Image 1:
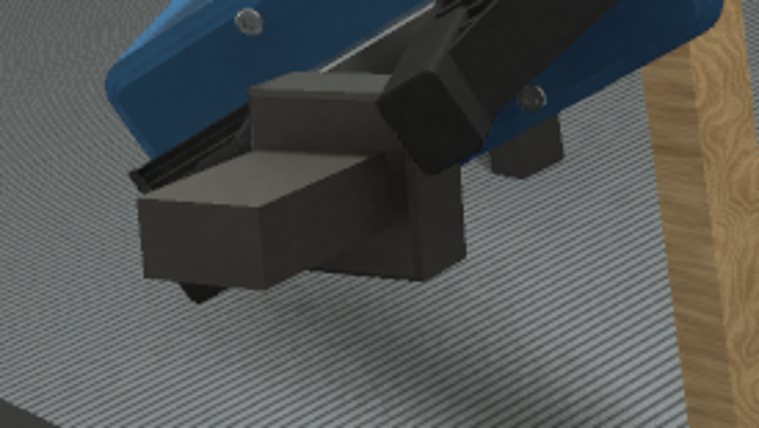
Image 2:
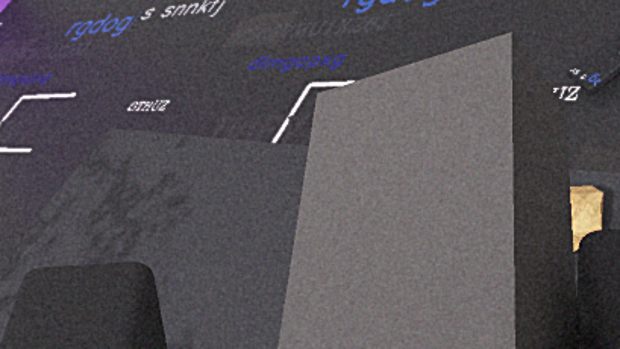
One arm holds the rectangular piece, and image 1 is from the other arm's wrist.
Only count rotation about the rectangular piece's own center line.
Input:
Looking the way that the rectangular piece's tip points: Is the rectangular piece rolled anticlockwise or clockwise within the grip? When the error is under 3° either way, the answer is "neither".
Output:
anticlockwise
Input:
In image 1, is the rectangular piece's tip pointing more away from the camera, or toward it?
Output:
toward
